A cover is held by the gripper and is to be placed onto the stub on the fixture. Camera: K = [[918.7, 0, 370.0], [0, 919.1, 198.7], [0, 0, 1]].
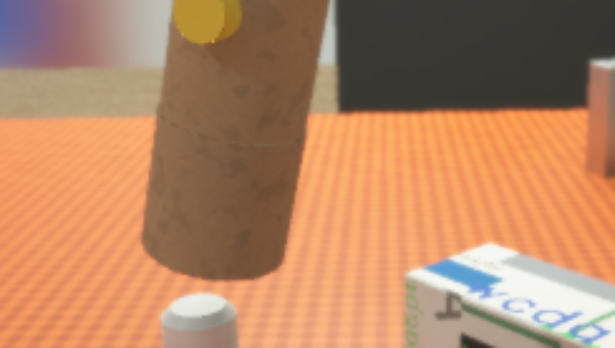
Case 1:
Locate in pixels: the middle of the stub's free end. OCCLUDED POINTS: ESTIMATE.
(197,304)

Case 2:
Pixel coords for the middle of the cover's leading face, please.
(213,248)

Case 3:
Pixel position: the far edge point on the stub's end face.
(197,294)

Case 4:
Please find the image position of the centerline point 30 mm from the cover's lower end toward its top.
(245,45)

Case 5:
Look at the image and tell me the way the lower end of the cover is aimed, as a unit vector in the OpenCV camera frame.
[-0.20, 0.91, 0.36]

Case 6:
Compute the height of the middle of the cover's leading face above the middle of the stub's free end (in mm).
8.7 mm

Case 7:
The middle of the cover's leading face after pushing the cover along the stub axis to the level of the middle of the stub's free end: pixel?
(217,303)

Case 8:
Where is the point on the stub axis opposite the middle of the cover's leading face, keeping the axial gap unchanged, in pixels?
(193,249)

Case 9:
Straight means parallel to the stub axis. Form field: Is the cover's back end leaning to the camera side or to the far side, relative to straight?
The back end leans 7° to the camera side.

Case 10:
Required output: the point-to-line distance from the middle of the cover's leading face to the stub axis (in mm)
2.9 mm
